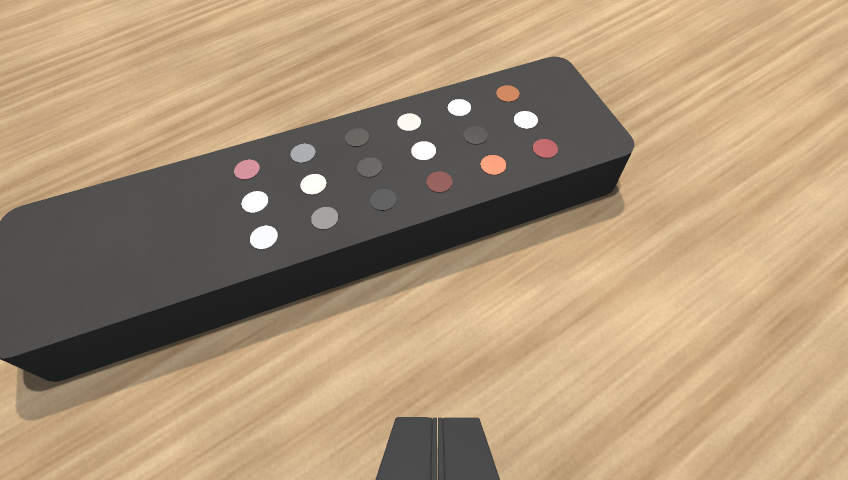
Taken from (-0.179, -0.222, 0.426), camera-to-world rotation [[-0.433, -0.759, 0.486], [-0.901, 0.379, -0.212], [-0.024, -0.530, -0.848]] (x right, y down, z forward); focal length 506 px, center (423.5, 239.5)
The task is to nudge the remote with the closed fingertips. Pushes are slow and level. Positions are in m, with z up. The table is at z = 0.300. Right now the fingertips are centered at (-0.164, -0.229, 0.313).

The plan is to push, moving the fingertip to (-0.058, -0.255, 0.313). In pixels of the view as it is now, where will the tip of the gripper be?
(361, 99)

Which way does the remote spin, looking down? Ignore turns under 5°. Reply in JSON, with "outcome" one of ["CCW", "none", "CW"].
{"outcome": "CCW"}

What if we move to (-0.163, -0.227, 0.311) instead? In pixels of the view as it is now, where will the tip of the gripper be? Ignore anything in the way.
(425, 459)
